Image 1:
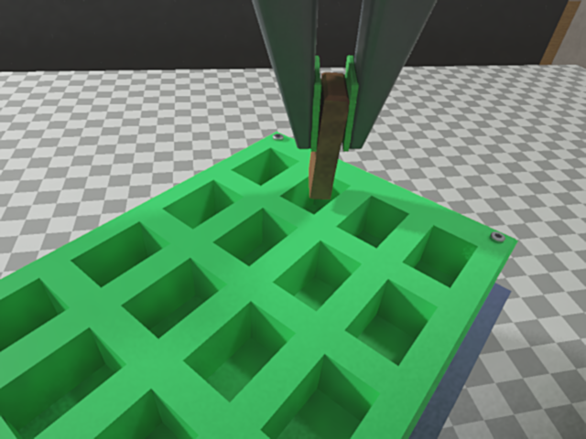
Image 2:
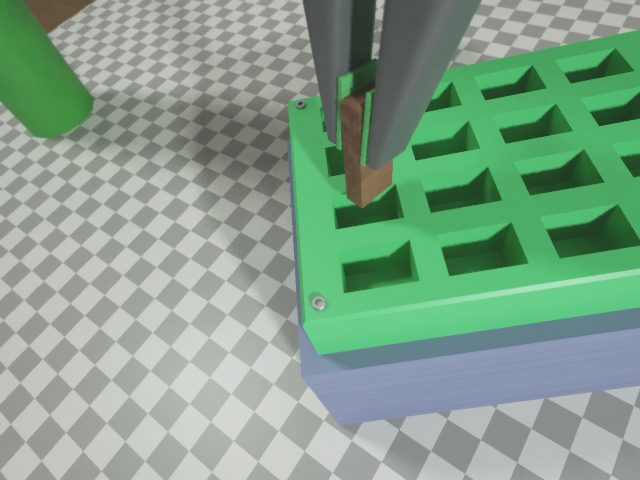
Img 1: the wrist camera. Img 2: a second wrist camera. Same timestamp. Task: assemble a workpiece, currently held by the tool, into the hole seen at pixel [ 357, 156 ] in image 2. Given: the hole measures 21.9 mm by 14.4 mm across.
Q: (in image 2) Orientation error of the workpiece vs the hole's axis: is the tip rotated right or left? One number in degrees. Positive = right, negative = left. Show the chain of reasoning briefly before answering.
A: Tip at [369, 193]
30 mm back along its center line: [368, 113]
If it were straight, that would be at [360, 121]
The difference has a component of 9.6 px right
At about 3.83 px/mm, that's 9.6 / 3.83 = 2.5 mm
Its top leans asin(2.5 / 30) = 5° that way, so its tip points left
So: -5
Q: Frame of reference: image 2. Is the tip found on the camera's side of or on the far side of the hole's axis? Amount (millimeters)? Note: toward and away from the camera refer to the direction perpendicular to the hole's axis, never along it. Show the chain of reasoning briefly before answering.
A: Image 2: tip at [369, 193], hole at [357, 156]
Image 1: tip at [318, 186], hole at [373, 219]
Let g be the gap along the axis, d the offset away from image 2's camera, and s the offset to the right in image 2
s ≈ 2.4 mm
In image 2 it looks -12.3 mm out along the axis: 0.7 g + 0.71 d - 0.01 s = -12.3
In image 1 it looks 6.5 mm out along the axis: 0.78 g - 0.24 d - 0.57 s = 6.5
Solving: g = 3.7 mm, d = -20.9 mm
So: camera's side, 20.9 mm
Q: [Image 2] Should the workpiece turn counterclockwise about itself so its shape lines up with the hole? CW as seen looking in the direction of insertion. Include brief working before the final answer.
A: Across its tip, its midline runs from [364, 190] to [375, 197]
Matched to the hole, that would run from [368, 188] to [370, 198]
So it's rolled about 39° counterclockwise
So: no
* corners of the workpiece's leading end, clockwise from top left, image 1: [310, 173], [324, 174], [326, 199], [312, 198]
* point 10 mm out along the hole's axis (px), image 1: [380, 194]
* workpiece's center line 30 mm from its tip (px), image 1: [332, 106]
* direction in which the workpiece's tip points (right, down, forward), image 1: [-0.07, 0.67, 0.74]
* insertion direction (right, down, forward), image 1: [-0.06, 0.75, 0.66]
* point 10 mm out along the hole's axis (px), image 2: [353, 135]
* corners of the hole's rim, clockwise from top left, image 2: [324, 147], [384, 136], [391, 165], [328, 176]
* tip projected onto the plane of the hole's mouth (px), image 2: [370, 200]
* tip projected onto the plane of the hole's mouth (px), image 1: [317, 195]
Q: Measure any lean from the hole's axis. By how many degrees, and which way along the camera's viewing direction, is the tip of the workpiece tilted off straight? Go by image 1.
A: 7° away from the camera
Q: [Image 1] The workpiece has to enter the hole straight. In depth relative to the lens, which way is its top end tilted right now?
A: Toward the lens
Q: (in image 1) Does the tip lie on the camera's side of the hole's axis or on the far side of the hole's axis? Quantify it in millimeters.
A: far side, 7.7 mm
